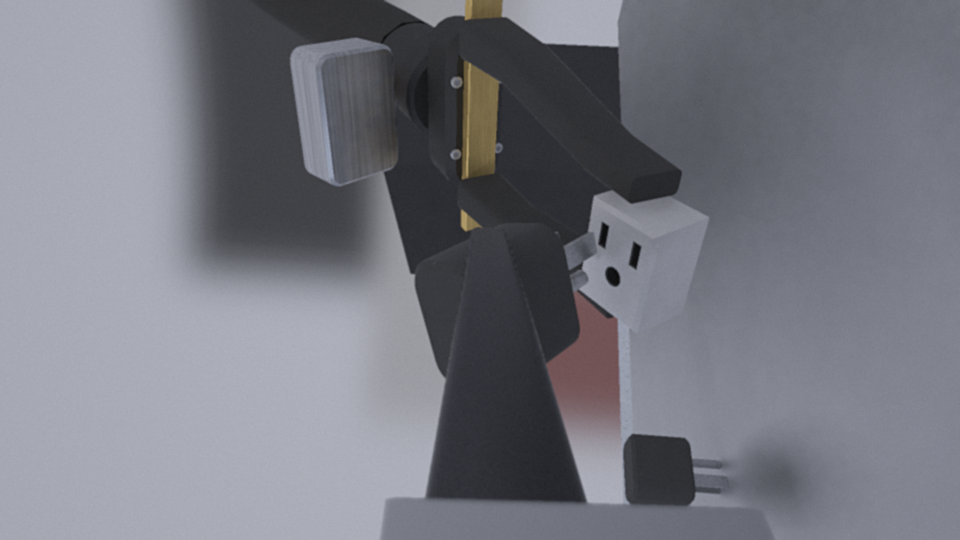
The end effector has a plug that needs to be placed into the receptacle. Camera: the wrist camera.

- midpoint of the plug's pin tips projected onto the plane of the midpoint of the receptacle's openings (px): [600, 250]

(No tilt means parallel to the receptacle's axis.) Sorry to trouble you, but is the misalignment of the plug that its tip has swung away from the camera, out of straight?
Yes
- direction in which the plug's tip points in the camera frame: [0.69, -0.36, 0.63]

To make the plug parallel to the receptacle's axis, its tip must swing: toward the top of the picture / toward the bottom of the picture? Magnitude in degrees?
7.2 degrees down

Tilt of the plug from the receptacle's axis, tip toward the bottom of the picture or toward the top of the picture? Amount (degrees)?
7.2 degrees up
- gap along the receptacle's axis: 8.3 mm
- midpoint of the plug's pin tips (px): [579, 258]

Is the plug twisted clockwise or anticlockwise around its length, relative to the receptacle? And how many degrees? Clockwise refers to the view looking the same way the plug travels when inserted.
23.2 degrees anticlockwise

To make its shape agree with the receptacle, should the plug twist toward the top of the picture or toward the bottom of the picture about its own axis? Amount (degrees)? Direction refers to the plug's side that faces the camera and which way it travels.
23.2 degrees down

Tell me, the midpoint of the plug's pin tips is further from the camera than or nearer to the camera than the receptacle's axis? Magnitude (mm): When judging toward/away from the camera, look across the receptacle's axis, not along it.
5.0 mm further

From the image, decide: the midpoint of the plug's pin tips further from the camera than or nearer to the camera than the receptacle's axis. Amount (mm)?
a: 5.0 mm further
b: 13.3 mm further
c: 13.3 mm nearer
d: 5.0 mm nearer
a

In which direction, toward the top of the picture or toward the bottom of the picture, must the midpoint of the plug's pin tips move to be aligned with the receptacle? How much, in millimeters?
4.3 mm down

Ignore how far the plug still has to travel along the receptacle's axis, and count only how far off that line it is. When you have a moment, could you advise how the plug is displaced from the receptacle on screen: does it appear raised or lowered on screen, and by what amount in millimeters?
Raised, 4.3 mm
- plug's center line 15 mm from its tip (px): [547, 276]
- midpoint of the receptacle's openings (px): [615, 260]
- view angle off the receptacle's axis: 49.6 degrees
